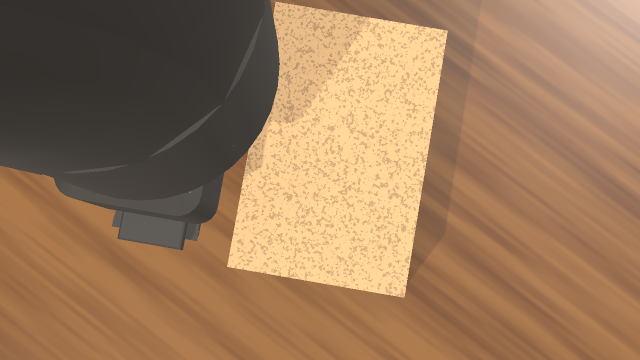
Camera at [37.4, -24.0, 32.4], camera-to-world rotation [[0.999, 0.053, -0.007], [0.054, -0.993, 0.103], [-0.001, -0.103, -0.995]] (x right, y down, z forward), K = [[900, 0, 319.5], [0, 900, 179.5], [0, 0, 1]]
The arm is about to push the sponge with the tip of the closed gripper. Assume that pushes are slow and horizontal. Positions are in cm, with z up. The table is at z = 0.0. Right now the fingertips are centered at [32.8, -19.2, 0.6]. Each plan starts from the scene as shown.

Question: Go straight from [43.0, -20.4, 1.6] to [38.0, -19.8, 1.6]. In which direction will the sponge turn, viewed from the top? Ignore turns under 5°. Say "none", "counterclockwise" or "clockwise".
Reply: none

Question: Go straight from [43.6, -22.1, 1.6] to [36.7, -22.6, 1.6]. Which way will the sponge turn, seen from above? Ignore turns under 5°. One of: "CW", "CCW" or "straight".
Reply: CW

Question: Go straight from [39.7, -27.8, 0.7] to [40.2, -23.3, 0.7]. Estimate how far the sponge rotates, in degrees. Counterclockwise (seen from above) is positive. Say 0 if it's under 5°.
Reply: 15

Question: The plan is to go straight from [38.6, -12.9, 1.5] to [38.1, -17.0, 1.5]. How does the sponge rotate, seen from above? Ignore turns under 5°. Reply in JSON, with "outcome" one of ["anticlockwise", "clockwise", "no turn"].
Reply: {"outcome": "no turn"}

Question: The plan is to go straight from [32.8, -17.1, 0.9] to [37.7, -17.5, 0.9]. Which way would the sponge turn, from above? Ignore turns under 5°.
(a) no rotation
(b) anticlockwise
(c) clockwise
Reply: c

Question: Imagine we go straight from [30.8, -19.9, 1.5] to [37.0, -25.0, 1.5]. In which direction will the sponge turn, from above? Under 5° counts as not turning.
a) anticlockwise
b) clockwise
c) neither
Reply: a

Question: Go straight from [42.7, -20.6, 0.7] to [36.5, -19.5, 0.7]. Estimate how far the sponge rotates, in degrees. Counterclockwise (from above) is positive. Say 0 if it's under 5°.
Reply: 0
